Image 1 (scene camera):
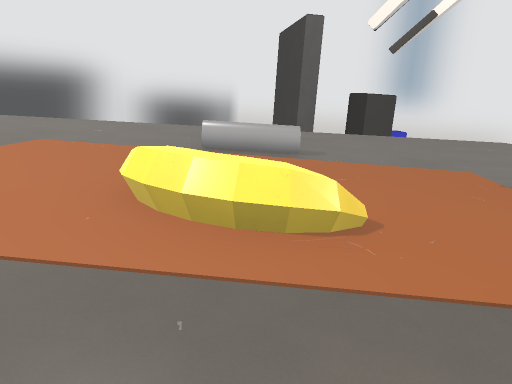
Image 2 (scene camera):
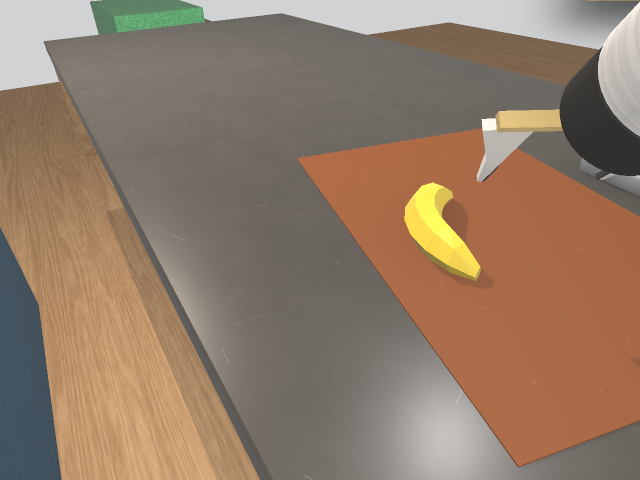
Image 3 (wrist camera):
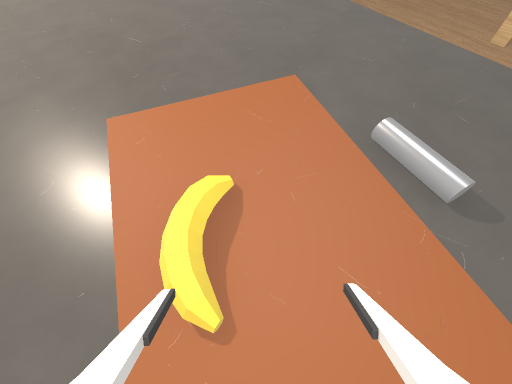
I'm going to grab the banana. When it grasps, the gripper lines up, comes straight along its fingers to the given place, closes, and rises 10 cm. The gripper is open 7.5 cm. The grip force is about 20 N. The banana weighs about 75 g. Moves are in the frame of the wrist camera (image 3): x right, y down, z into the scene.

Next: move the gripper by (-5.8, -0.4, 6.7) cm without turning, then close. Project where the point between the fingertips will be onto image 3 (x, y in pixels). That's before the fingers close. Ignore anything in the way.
(177, 247)

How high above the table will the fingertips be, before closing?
3.4 cm

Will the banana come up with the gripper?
No

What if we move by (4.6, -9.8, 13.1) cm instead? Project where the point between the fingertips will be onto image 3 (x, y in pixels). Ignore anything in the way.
(305, 135)

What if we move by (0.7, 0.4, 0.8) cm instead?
(273, 291)
